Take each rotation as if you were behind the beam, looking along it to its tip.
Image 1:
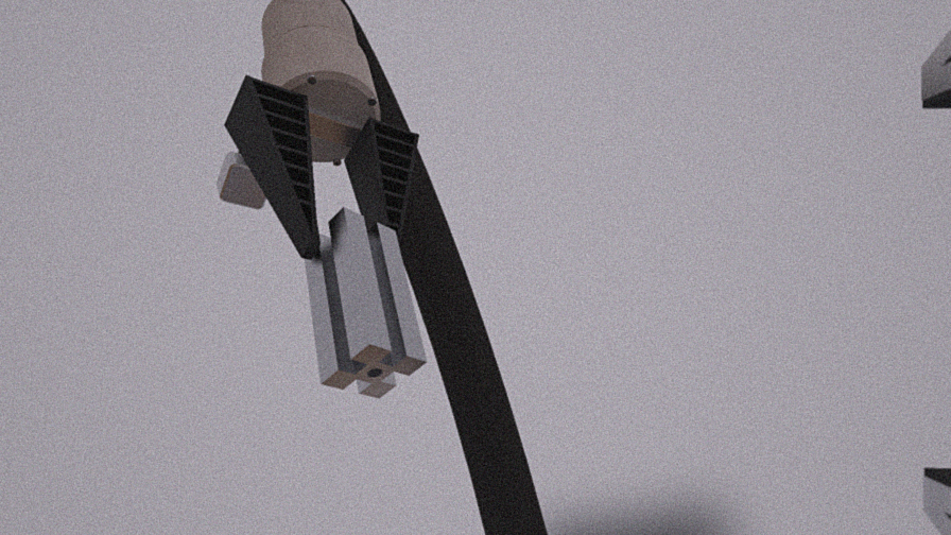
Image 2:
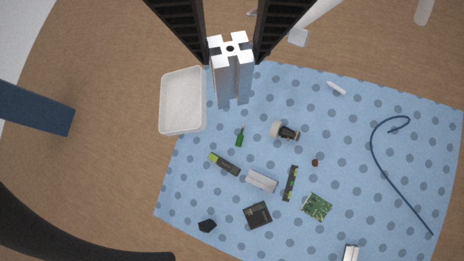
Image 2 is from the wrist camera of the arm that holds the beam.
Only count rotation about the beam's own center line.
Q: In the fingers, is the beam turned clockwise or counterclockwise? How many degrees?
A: counterclockwise, 13 degrees

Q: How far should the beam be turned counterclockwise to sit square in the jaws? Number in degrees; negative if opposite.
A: -13
